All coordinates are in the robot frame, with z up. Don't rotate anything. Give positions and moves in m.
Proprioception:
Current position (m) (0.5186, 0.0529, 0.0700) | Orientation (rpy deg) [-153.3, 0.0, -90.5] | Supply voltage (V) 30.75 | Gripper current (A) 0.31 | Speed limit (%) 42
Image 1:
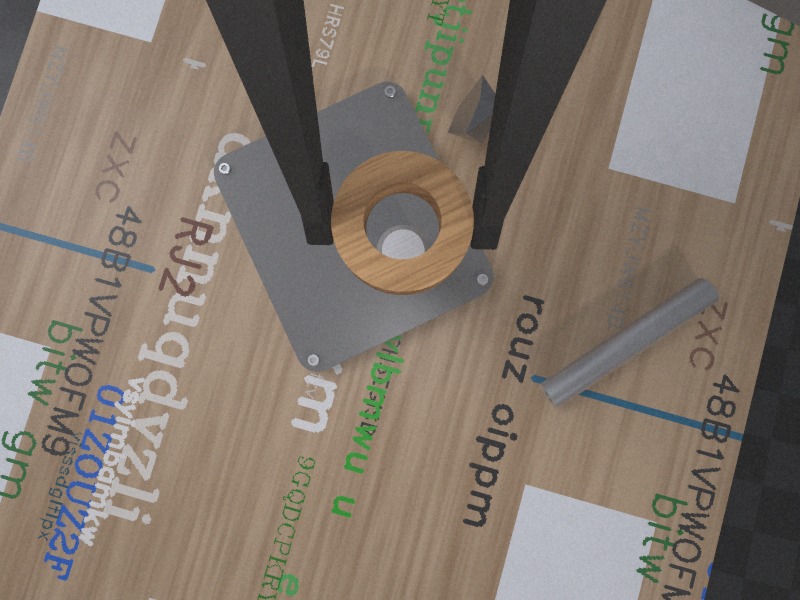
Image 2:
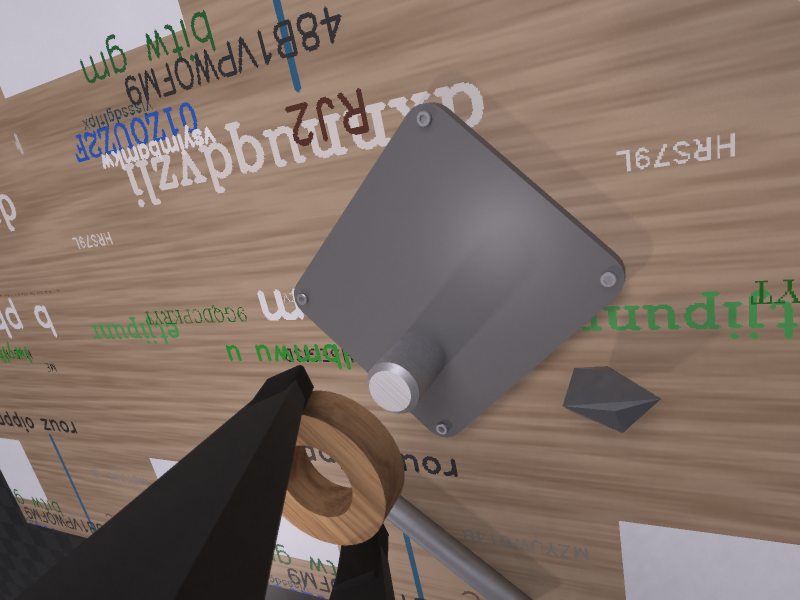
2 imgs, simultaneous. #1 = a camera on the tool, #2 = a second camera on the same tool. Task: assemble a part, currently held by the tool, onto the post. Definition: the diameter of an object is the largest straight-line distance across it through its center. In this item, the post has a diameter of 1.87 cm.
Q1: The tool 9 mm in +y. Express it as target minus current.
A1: (0.0000, 0.0090, 0.0000)
